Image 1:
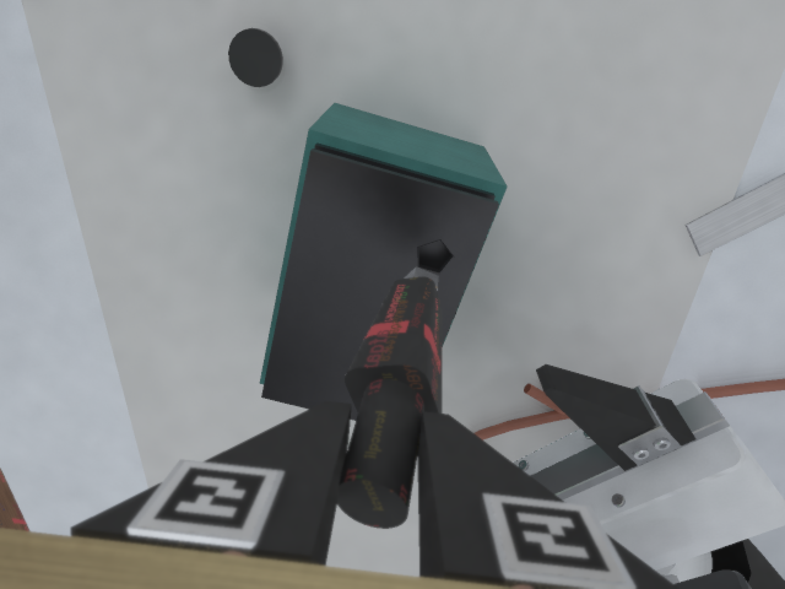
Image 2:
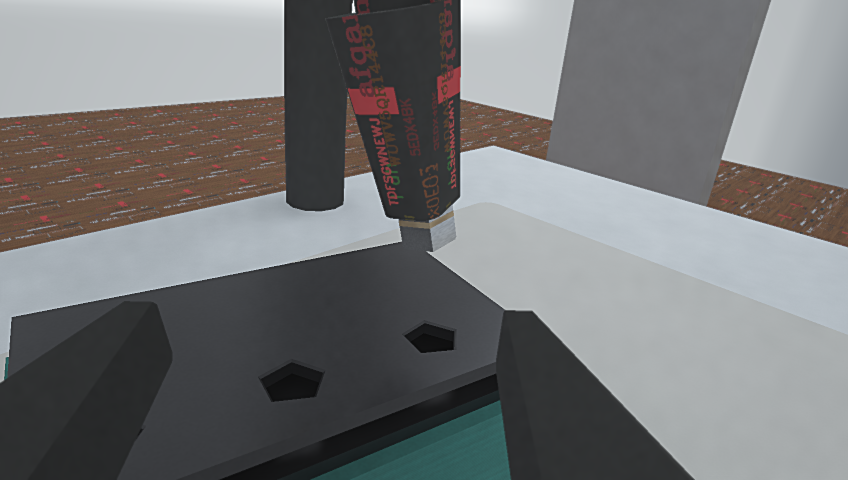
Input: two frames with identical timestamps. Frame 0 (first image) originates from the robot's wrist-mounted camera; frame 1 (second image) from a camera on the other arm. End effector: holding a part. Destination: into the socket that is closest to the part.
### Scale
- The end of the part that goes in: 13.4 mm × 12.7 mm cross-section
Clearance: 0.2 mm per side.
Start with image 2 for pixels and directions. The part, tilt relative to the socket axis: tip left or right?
Right
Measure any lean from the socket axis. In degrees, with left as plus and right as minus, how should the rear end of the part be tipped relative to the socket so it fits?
-11.8°
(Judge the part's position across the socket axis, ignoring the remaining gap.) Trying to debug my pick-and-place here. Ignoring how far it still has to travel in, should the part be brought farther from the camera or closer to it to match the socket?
Closer
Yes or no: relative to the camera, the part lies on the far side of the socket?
Yes
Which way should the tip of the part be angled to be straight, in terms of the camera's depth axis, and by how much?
Toward the camera, 2.0°
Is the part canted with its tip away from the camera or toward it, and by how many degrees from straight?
Tip away from the camera, 2.0°
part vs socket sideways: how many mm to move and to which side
3.1 mm, right
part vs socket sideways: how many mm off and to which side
3.1 mm, left
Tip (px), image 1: (421,282)
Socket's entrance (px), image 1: (434,257)
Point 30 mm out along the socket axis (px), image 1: (437,294)
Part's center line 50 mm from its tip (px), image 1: (396,393)
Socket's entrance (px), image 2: (431,336)
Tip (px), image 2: (428,240)
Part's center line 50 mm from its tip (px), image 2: (398,26)
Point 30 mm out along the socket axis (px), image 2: (442,231)
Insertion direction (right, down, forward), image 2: [-0.08, 0.91, 0.41]
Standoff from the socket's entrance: 25.1 mm
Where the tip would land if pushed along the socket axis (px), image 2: (421,325)
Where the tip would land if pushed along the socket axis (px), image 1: (420,253)
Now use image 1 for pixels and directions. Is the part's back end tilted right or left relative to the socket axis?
Left
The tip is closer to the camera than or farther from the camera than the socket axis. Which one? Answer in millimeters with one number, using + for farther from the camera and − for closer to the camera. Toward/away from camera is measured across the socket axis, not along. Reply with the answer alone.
-2.2
